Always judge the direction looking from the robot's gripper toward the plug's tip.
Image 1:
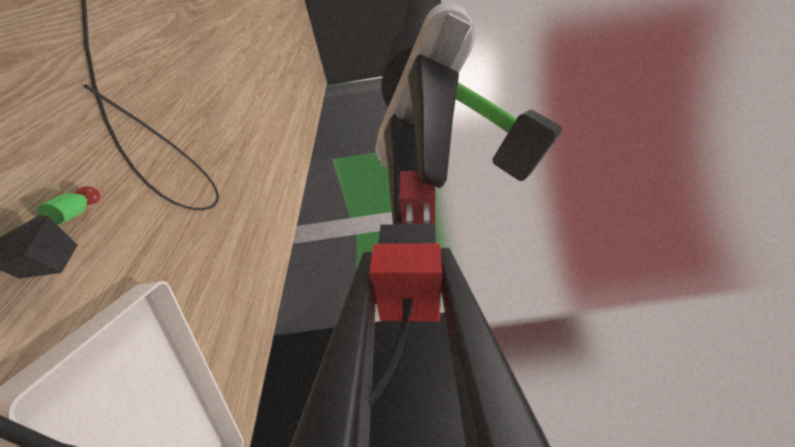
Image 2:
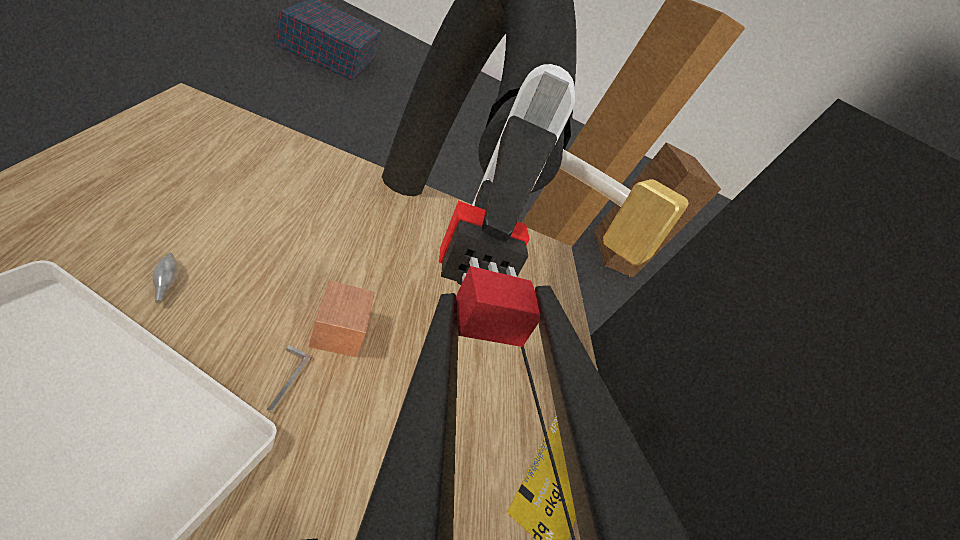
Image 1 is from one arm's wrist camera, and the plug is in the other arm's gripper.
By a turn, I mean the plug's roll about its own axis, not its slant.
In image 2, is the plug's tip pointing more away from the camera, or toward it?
away
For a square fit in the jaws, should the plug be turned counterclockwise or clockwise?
counterclockwise
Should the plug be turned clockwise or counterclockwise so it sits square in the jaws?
counterclockwise
